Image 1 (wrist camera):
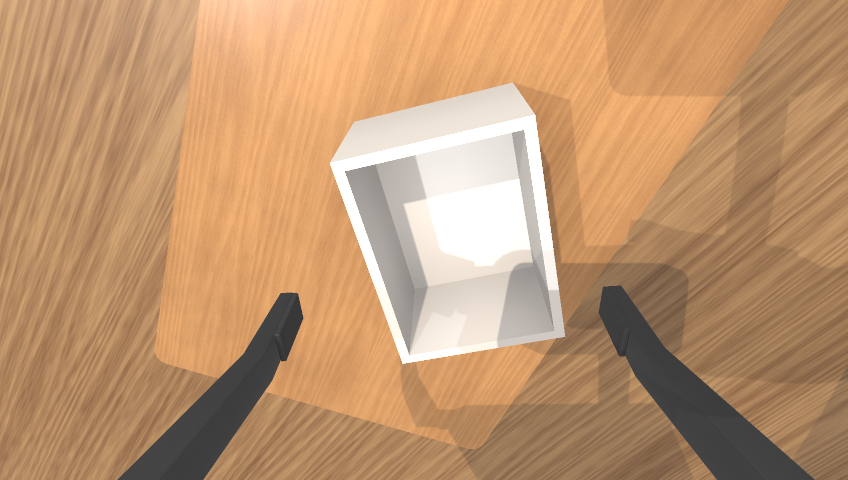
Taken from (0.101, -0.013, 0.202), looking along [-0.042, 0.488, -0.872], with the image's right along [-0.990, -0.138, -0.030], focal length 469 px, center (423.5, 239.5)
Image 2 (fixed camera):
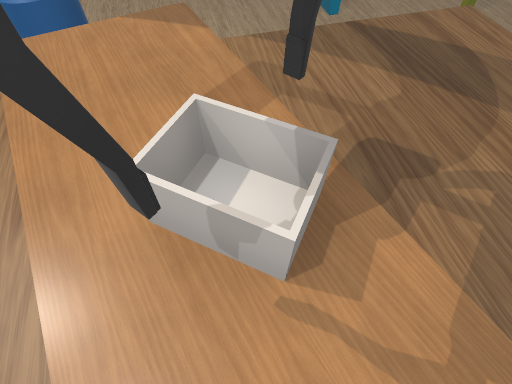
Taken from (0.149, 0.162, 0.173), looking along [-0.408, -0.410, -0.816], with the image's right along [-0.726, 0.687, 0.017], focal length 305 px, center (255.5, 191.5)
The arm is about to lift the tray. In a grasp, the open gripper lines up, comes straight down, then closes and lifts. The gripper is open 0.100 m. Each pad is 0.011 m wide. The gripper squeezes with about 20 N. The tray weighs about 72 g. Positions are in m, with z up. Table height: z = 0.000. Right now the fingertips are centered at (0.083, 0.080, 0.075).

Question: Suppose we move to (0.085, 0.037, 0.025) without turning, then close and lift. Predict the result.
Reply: It's held firmly, and lifts cleanly.

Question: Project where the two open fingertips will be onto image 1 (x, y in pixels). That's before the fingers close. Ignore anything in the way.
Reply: (331, 138) and (594, 129)
